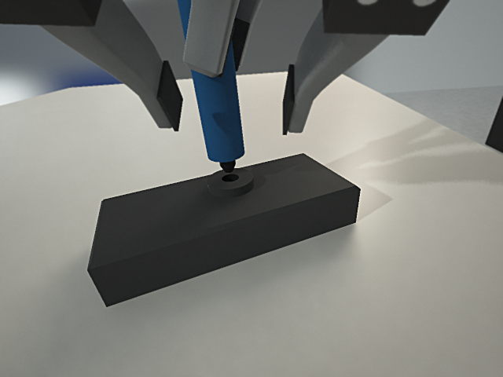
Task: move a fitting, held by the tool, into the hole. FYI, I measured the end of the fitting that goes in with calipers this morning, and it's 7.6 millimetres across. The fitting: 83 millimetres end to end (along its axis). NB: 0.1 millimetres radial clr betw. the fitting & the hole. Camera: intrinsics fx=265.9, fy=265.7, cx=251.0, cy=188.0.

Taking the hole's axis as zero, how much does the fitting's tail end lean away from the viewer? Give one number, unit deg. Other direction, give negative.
-1.8
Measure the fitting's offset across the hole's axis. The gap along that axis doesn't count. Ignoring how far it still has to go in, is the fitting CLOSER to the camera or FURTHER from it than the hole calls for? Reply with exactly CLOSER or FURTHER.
FURTHER
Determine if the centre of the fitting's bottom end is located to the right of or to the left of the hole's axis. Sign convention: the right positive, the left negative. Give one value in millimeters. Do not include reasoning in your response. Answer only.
-0.2
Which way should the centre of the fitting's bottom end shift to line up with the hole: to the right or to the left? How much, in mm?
0.2 mm right
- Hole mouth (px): (230, 177)
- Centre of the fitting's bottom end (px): (228, 170)
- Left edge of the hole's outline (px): (221, 178)
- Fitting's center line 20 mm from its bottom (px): (222, 130)
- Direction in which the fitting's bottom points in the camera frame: [0.09, 0.85, 0.52]
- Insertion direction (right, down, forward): [0.07, 0.87, 0.49]
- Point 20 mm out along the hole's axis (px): (225, 135)
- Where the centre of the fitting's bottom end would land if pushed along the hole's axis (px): (229, 173)
